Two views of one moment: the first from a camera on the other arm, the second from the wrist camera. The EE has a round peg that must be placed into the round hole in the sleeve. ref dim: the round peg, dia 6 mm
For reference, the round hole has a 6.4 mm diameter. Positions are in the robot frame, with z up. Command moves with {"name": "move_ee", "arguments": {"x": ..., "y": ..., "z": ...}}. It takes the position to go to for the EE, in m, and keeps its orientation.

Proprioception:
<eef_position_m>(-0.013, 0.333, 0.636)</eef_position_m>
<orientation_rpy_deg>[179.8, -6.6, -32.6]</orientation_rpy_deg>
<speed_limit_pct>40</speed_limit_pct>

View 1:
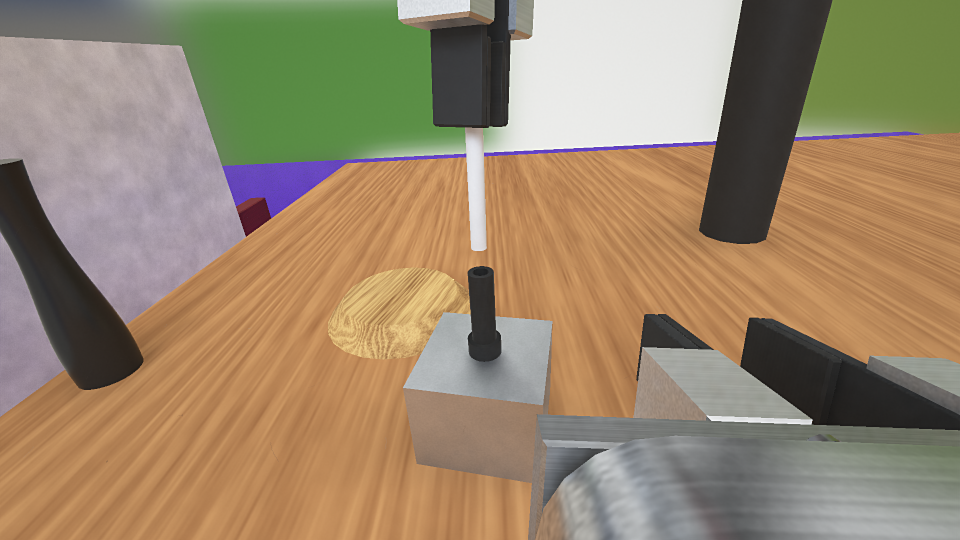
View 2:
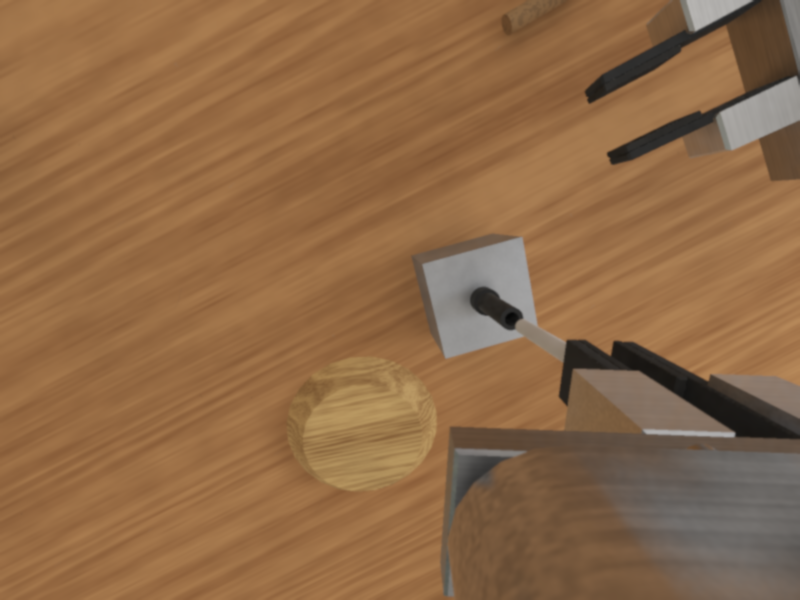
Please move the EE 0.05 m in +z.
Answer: {"name": "move_ee", "arguments": {"x": -0.013, "y": 0.333, "z": 0.686}}
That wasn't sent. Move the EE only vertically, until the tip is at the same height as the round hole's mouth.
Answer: {"name": "move_ee", "arguments": {"x": -0.013, "y": 0.333, "z": 0.626}}
